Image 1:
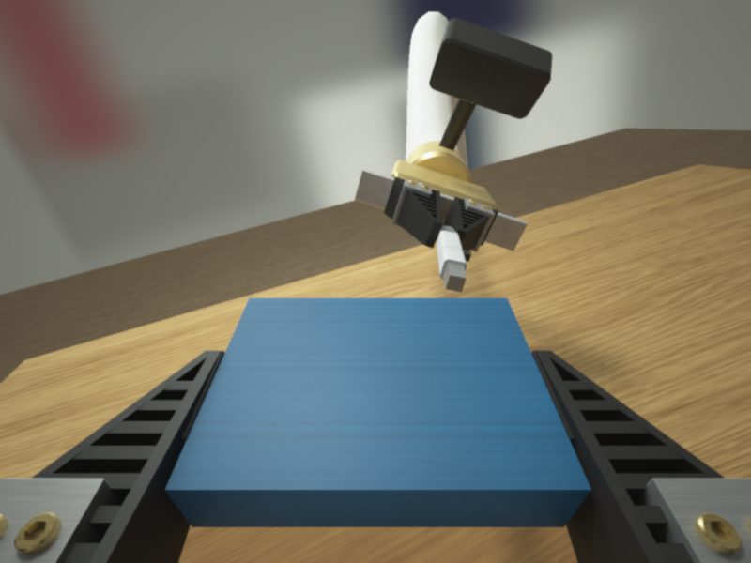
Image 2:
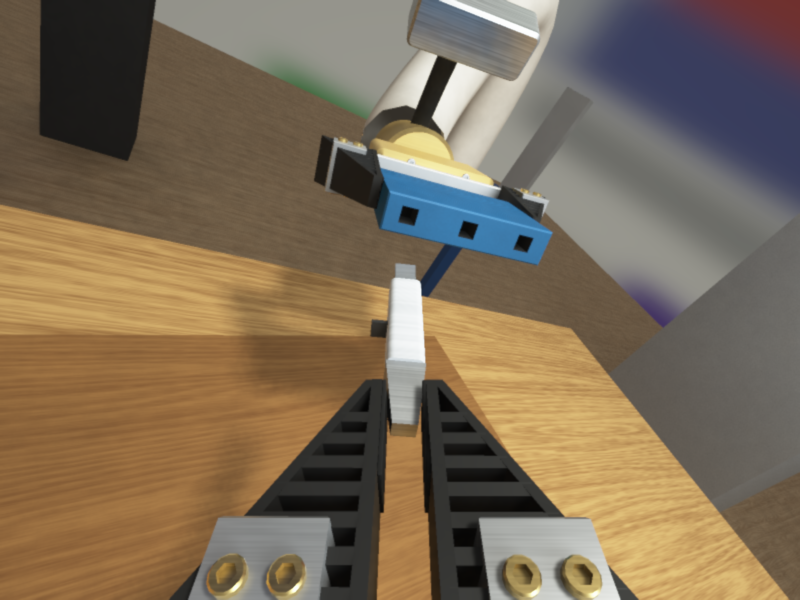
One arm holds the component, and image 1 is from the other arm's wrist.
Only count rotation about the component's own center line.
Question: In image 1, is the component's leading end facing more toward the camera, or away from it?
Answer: Toward
